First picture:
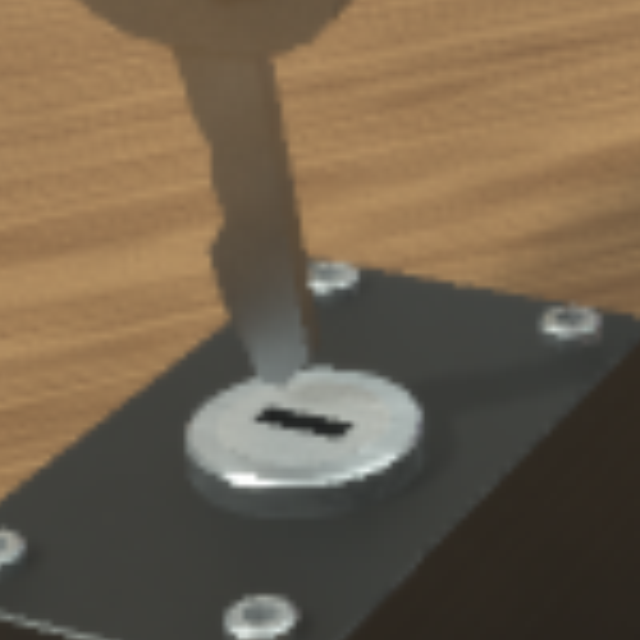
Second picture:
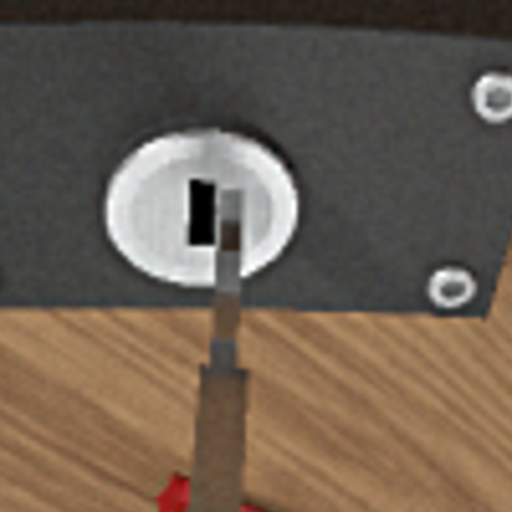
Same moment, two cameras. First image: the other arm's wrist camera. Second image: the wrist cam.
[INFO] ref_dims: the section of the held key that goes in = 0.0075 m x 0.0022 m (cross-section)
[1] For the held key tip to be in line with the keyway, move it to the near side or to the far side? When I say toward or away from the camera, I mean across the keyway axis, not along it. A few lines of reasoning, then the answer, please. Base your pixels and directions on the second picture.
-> The second picture: tip at [231, 198], keyway at [202, 213]
The first picture: tip at [279, 377], keyway at [303, 422]
Let g be the gap along the axis, d the offset away from the second picture's camera, and s the offset to the right in the second picture
s ≈ 2.9 mm
In the second picture it looks -1.1 mm out along the axis: 0.62 g + 0.78 d - 0.02 s = -1.1
In the first picture it looks 3.7 mm out along the axis: 0.88 g - 0.19 d + 0.43 s = 3.7
Solving: g = 2.1 mm, d = -3.0 mm
=> Far side
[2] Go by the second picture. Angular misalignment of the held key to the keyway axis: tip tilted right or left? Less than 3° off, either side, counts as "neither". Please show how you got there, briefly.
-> Tip at [231, 198]
30 mm back along its center line: [218, 442]
If it were straight, that would be at [266, 445]
The difference has a component of 47.3 px left
At about 13.32 px/mm, that's 47.3 / 13.32 = 3.6 mm
Its back end leans asin(3.6 / 30) = 7° that way, so its tip points right
=> Right
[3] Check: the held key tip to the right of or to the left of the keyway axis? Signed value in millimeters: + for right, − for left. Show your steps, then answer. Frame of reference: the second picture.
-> Tip at [231, 198], keyway at [202, 213]
Gap along the axis ≈ 2.1 mm
Pushed straight in, it lands at [229, 185]
Its miss has a component of 30.8 px right
Scale that way ≈ 10.74 px/mm
Offset = 30.8 / 10.74 = 2.9 mm
=> 2.9
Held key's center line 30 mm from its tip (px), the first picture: [214, 30]
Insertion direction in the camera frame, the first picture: [0.06, 0.86, 0.51]
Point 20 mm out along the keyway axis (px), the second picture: [220, 362]
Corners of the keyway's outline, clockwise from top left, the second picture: [190, 179], [218, 180], [213, 246], [186, 245]
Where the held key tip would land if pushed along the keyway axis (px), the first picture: [281, 401]
